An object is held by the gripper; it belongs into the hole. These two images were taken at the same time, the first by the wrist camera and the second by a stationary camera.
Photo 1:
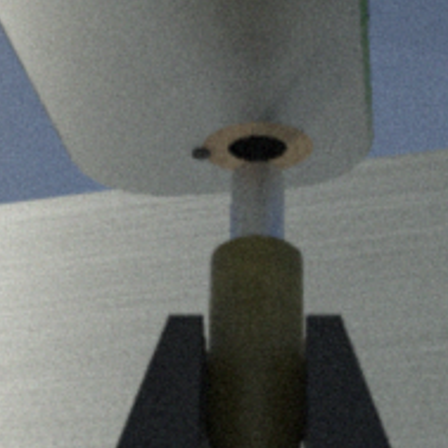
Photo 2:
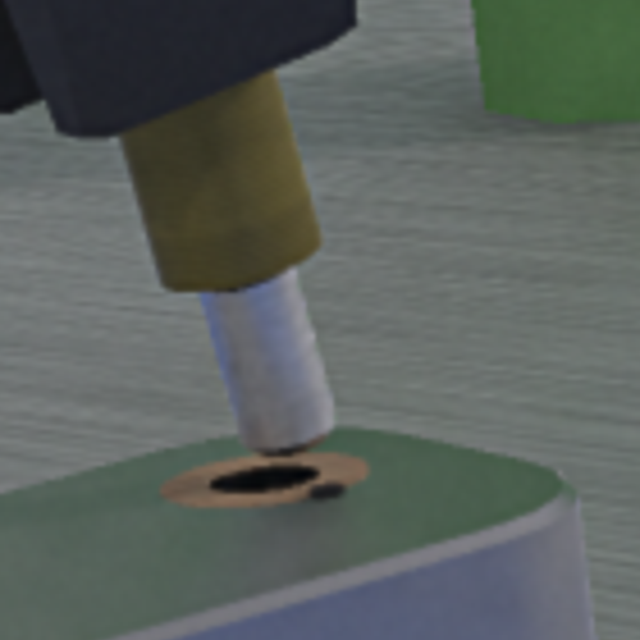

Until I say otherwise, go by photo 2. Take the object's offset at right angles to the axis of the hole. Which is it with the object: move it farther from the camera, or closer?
Move it closer to the camera, 0.9 mm.
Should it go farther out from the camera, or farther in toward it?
Farther in toward the camera, 0.9 mm.
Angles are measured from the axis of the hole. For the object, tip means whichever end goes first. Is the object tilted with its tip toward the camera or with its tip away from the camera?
It's tilted 6° with its tip away from the camera.
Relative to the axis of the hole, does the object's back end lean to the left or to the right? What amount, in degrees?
Left, 8 deg
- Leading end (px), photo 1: (257, 170)
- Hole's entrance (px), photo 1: (257, 148)
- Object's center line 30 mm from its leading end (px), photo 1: (255, 434)
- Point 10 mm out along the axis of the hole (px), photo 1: (259, 237)
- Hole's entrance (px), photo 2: (264, 480)
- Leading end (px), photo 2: (293, 443)
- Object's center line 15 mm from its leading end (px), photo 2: (222, 192)
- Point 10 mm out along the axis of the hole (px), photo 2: (242, 303)
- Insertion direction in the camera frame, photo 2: [0.13, 0.98, 0.12]
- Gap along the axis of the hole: 1.6 mm
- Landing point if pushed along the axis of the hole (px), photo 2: (296, 472)
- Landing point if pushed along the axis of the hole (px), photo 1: (257, 156)
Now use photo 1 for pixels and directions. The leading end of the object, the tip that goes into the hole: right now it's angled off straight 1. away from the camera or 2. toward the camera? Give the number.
1
